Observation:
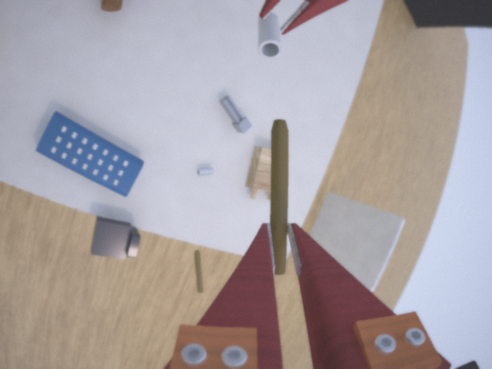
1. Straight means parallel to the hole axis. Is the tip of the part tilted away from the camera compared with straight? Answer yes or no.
no
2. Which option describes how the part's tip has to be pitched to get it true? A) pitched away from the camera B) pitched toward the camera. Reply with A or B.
A
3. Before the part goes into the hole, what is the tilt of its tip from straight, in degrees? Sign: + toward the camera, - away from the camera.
+25°
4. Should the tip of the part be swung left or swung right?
It should be swung left.
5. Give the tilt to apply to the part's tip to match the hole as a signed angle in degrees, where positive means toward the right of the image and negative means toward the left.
-2°
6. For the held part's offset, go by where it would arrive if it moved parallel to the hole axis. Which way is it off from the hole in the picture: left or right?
Right
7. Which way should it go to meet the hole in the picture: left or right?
Left
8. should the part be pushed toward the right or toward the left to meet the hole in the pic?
toward the left
